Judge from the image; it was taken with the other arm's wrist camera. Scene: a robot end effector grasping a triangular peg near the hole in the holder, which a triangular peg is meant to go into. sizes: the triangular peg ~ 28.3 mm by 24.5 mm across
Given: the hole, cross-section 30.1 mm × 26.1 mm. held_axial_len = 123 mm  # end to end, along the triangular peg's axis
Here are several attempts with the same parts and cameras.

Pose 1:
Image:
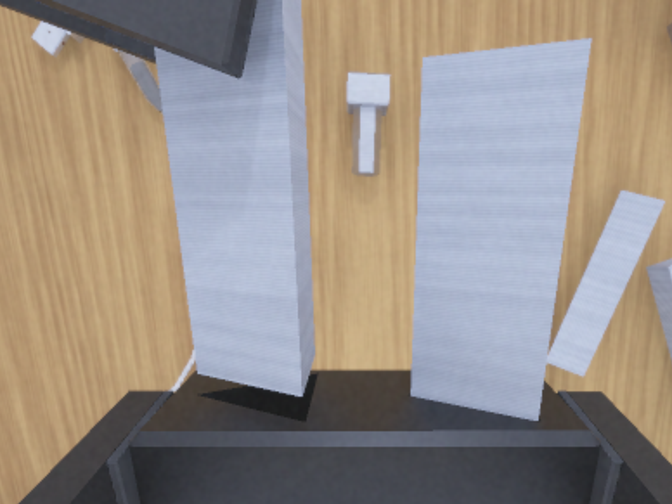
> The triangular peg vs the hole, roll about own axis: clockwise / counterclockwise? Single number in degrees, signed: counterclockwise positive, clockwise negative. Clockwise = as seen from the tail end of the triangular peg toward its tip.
0

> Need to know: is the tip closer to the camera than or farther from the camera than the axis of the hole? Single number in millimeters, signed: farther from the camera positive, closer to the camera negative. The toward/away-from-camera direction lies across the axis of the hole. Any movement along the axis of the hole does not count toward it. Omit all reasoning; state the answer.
0.0

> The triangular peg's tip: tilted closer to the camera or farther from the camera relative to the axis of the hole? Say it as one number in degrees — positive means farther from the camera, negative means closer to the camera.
0

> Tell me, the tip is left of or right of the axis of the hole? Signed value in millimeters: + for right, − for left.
0.0
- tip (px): [272, 373]
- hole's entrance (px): [273, 394]
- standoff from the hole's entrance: 5.0 mm

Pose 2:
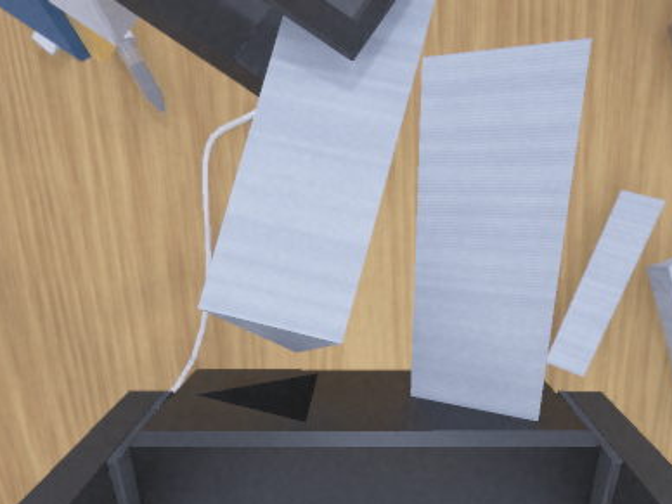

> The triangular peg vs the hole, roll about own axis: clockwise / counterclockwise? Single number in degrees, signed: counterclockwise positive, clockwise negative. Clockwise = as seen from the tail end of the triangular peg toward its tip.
+22

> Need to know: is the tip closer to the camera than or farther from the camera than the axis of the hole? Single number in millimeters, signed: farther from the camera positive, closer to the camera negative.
-6.5

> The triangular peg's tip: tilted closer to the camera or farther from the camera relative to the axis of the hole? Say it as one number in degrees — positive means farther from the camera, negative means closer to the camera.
-24

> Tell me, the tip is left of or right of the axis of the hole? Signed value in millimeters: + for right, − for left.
+2.0
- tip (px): [279, 336]
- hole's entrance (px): [273, 394]
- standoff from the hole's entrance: 15.0 mm

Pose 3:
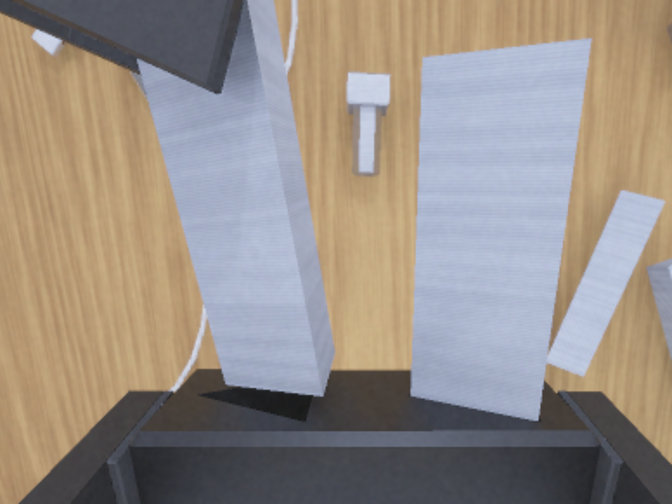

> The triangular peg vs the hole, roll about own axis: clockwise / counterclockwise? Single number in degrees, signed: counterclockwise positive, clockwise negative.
-2

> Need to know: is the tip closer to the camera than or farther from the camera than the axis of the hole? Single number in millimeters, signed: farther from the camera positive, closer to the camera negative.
+4.0

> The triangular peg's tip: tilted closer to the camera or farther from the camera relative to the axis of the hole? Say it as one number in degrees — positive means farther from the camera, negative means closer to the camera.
0

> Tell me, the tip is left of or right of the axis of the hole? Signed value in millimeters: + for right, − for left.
+5.0
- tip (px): [294, 376]
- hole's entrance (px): [273, 394]
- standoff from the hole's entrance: 2.7 mm

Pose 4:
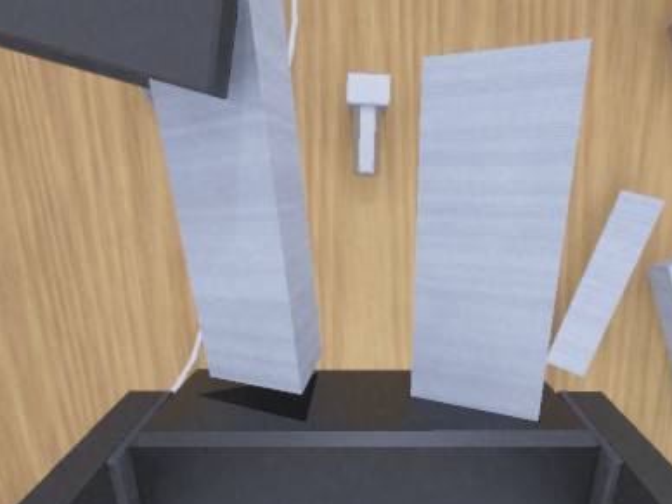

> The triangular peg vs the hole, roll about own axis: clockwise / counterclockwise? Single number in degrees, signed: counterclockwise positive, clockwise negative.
-4

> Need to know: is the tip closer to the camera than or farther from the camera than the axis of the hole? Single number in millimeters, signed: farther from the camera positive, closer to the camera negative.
+6.0

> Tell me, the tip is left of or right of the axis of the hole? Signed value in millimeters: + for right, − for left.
+1.4
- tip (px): [278, 373]
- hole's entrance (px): [273, 394]
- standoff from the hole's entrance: 3.0 mm

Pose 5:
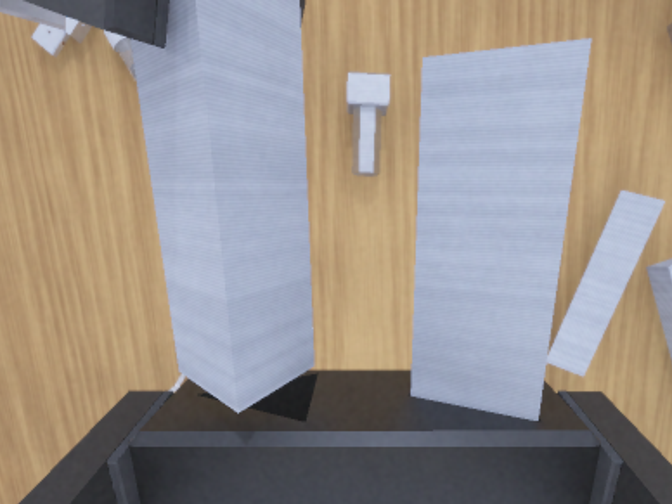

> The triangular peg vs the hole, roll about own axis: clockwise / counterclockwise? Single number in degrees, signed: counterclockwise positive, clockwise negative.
-22

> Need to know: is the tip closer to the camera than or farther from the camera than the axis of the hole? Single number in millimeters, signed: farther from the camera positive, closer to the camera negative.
-9.8

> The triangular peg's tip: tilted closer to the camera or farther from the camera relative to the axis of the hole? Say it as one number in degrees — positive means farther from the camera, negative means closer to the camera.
0

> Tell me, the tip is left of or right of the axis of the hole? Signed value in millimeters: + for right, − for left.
-5.6
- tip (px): [245, 381]
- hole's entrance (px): [273, 394]
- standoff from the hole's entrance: 7.0 mm

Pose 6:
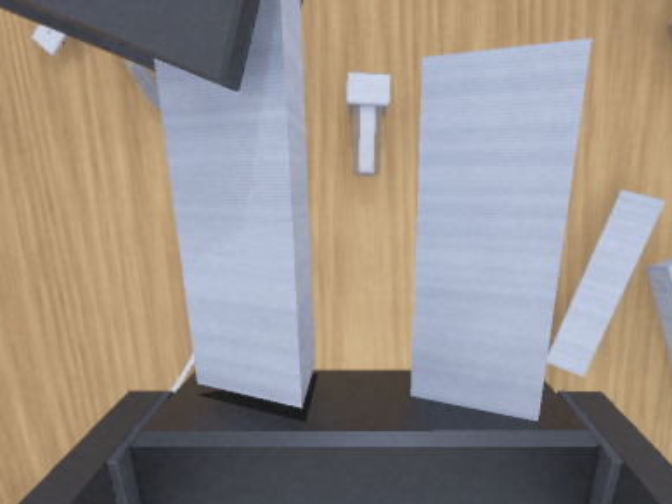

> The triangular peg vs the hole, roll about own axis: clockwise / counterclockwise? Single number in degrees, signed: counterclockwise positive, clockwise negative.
0

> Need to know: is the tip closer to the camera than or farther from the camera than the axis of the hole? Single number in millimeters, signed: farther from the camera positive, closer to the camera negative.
-0.5

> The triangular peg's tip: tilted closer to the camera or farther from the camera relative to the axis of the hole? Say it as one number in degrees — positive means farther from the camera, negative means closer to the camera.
0

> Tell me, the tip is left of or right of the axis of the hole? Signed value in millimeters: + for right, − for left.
-0.2
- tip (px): [271, 383]
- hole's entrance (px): [273, 394]
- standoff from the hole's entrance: 2.9 mm

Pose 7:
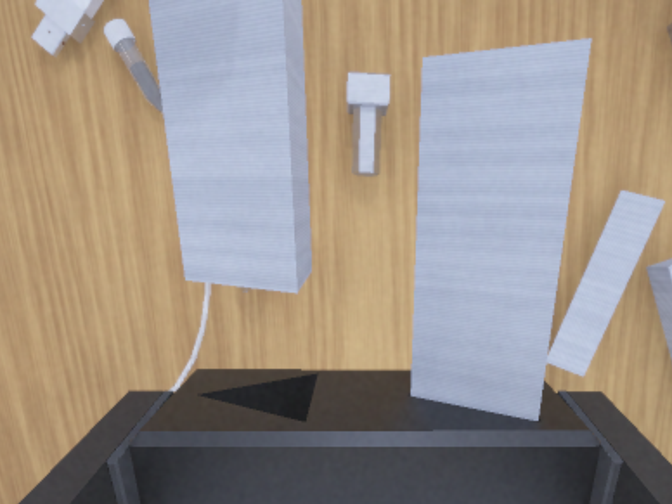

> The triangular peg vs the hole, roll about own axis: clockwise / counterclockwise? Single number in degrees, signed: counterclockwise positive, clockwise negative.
0

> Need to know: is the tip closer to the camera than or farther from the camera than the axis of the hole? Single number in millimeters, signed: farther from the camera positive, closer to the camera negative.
-0.1

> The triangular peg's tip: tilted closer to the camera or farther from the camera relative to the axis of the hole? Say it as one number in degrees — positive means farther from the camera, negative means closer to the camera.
0

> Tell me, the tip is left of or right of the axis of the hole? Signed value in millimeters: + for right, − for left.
+0.1
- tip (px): [265, 280]
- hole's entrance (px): [273, 394]
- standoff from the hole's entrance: 25.1 mm

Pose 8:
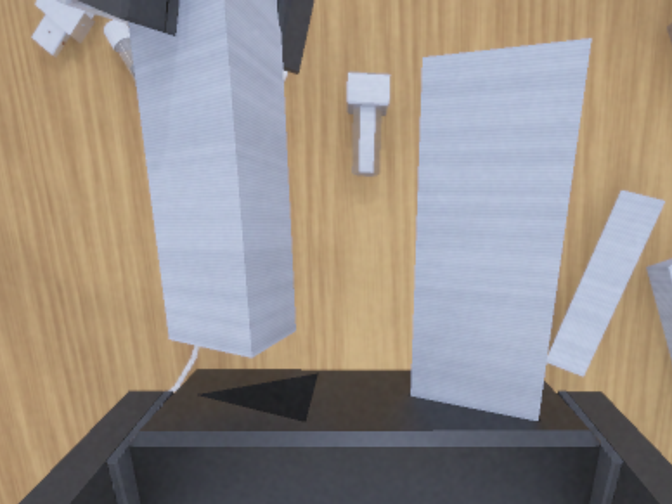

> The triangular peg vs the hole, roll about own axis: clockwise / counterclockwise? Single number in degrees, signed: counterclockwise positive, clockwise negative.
-10

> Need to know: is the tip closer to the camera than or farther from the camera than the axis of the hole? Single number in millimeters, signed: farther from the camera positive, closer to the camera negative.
+1.7

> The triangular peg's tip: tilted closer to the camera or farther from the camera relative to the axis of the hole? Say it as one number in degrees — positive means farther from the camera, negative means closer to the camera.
-4

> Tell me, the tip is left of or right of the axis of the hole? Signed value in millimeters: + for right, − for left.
-6.2
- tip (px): [240, 341]
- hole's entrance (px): [273, 394]
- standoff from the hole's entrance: 12.1 mm
